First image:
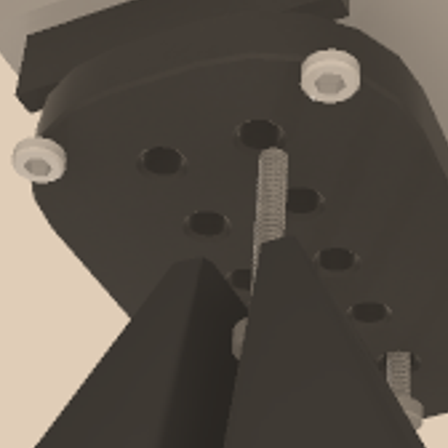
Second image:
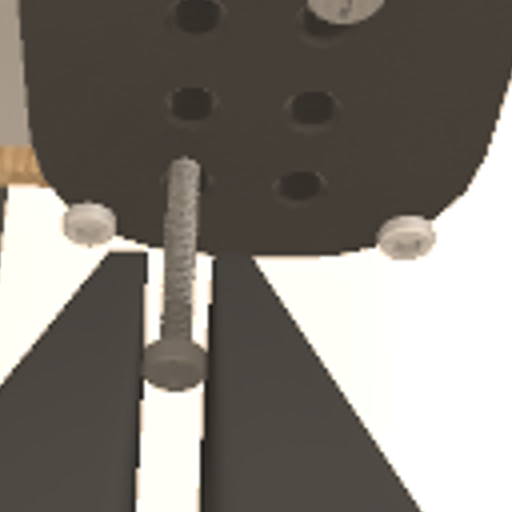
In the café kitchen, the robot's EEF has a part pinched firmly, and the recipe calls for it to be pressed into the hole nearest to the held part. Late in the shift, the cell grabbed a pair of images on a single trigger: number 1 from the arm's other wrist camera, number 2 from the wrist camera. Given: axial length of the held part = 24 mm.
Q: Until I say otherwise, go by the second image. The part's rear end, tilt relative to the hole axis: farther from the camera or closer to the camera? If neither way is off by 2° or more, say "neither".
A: neither
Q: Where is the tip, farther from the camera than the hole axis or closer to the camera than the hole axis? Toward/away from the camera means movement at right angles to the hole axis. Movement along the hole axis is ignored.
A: Closer
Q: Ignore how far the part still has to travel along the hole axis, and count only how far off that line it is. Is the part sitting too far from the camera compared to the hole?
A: No
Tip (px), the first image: (273, 157)
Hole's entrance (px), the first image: (259, 138)
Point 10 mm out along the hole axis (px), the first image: (254, 216)
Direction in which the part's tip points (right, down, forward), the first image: [0.09, -0.84, 0.54]
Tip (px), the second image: (184, 167)
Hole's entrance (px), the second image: (187, 185)
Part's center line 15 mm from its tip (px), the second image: (178, 294)
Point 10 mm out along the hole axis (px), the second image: (183, 267)
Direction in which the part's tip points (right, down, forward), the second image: [0.09, -0.84, 0.53]
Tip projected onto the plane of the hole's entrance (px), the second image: (184, 166)
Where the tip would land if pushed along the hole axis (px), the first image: (273, 155)
